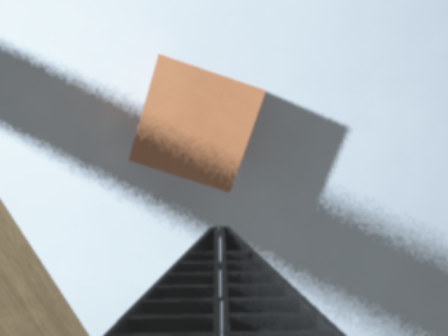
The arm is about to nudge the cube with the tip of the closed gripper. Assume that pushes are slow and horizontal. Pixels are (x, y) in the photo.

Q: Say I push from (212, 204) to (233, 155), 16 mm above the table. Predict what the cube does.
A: It slides, and turns counterclockwise by about 25° (seen from above).
